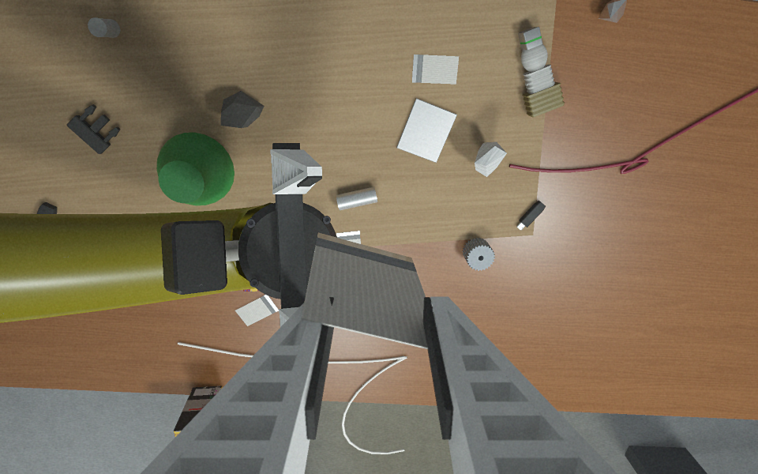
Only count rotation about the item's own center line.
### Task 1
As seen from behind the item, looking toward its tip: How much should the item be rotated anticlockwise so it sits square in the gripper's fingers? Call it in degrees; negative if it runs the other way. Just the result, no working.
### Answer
17.3
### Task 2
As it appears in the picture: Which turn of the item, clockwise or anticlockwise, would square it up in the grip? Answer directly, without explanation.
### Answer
Anticlockwise
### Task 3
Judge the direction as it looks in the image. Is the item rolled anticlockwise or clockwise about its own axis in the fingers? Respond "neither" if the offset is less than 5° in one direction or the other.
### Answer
Clockwise
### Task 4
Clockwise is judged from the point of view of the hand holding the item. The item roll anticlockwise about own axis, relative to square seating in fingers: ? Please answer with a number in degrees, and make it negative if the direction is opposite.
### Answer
-17.3
